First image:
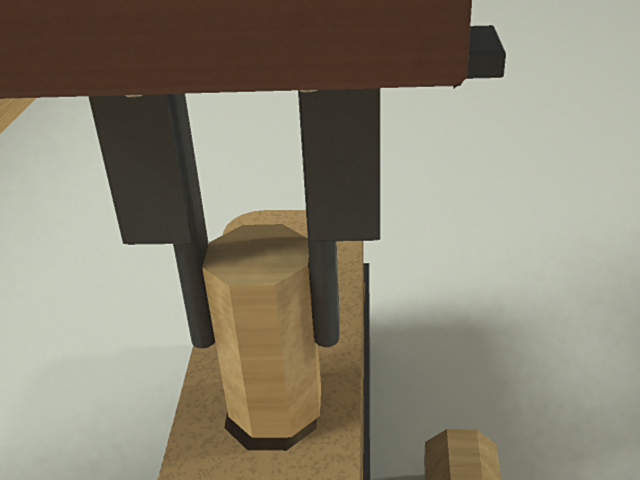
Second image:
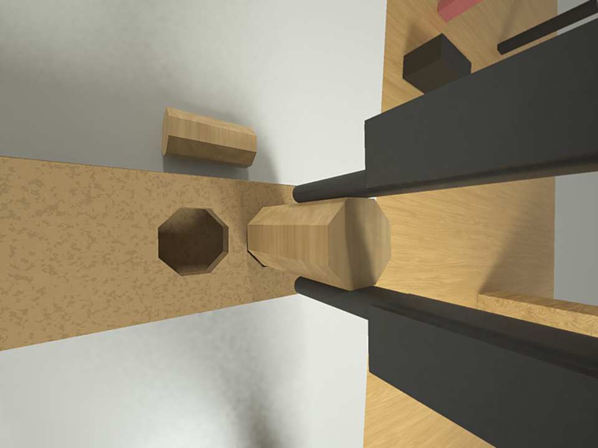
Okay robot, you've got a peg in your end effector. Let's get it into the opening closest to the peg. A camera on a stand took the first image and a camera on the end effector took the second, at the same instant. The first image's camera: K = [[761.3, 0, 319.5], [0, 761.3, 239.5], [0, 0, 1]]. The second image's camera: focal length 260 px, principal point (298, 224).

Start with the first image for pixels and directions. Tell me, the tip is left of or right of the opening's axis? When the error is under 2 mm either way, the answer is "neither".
neither

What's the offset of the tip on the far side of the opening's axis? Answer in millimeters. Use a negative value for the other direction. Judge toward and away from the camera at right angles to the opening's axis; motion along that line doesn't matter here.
1.1

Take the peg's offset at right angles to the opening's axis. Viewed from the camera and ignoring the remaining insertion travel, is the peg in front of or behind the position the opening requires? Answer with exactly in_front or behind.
behind

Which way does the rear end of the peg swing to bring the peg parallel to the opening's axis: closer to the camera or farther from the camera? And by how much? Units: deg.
Closer, 1°

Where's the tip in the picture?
(275, 402)

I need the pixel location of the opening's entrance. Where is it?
(271, 413)

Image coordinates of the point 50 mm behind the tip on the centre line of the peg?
(258, 267)

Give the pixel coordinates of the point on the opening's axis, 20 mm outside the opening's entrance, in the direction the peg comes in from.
(266, 365)

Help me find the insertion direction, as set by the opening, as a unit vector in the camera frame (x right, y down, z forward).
[0.05, 0.81, 0.59]

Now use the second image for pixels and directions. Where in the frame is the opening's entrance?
(273, 238)

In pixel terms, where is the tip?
(274, 235)

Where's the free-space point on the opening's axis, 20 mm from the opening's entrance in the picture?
(296, 239)

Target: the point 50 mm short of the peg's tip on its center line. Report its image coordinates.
(351, 242)

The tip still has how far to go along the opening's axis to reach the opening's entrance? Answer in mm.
3.5 mm

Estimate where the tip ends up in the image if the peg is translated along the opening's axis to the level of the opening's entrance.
(270, 235)

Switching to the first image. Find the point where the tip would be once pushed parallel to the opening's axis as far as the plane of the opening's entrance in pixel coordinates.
(276, 410)

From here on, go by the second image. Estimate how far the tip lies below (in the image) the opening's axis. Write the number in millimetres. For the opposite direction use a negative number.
-1.1
